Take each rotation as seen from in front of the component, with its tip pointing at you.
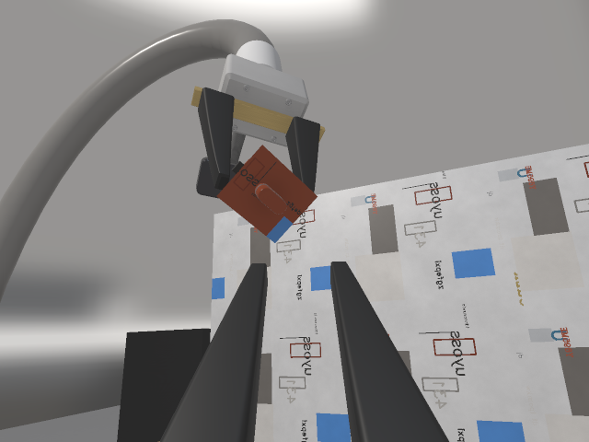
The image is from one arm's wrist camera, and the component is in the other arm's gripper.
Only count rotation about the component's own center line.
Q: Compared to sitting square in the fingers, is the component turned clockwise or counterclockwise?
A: clockwise

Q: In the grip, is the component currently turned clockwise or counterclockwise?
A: clockwise
